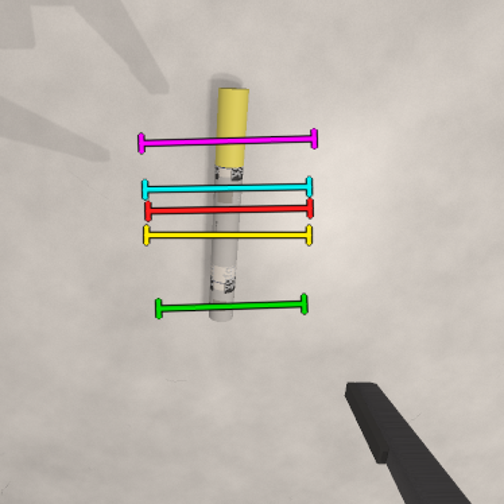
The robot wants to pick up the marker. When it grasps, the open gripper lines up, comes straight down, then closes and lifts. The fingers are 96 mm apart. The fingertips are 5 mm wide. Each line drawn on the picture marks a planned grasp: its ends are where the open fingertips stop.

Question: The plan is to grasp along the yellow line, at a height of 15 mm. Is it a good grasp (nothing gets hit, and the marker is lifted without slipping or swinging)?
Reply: No.
